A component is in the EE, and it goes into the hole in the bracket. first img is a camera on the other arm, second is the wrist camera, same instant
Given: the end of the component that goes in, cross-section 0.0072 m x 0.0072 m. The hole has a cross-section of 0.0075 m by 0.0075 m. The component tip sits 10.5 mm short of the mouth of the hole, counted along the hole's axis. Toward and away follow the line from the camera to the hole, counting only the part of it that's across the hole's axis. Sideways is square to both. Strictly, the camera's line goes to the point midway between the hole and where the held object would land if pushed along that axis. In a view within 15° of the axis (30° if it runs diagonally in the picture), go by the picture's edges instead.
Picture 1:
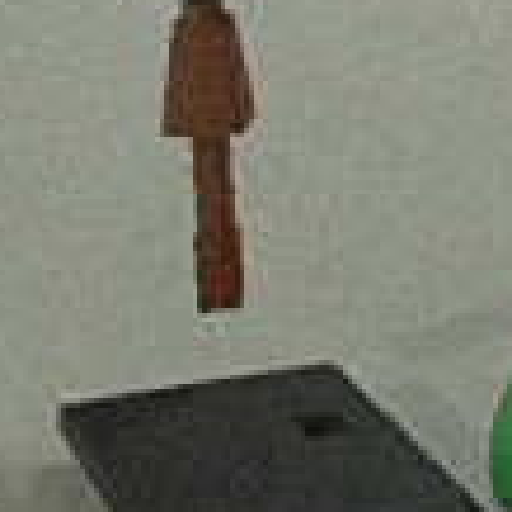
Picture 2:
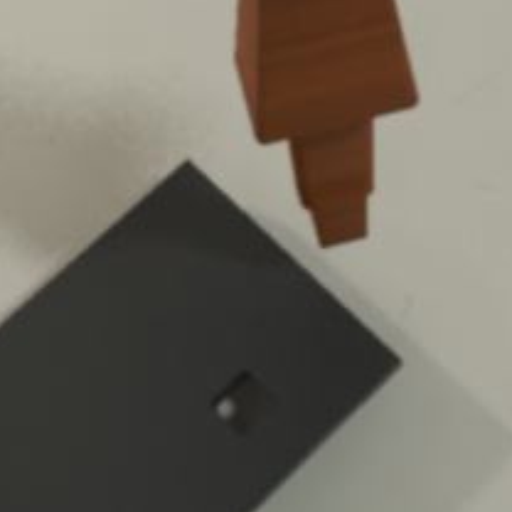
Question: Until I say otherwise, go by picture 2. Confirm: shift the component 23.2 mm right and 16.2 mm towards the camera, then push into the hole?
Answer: No. That move goes the wrong way. Swing the component's top 3° left and 5° towards the camera, pivoting on its tip. Turn it 29° counterclockwise, as seen from its top. Shift the component 23.2 mm left and 16.2 mm towards the camera. Then slide it straight in.
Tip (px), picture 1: [222, 304]
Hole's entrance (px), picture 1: [321, 424]
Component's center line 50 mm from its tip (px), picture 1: [202, 11]
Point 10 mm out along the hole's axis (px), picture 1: [324, 367]
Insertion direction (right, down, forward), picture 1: [-0.06, 0.82, 0.57]
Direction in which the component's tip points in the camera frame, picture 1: [0.03, 0.85, 0.52]
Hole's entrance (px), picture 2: [243, 402]
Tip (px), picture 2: [338, 223]
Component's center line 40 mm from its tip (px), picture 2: [318, 19]
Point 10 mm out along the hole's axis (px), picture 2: [229, 388]
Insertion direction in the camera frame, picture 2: [0.11, 0.31, 0.94]
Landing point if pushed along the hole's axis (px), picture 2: [343, 251]
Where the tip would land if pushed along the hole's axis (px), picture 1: [220, 361]

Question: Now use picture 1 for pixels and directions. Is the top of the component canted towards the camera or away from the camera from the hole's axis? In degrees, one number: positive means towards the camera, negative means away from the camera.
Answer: -3

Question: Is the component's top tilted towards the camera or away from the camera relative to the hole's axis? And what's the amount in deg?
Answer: Away, 3°

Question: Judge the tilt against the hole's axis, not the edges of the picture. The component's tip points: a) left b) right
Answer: b

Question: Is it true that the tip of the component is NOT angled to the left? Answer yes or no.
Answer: yes
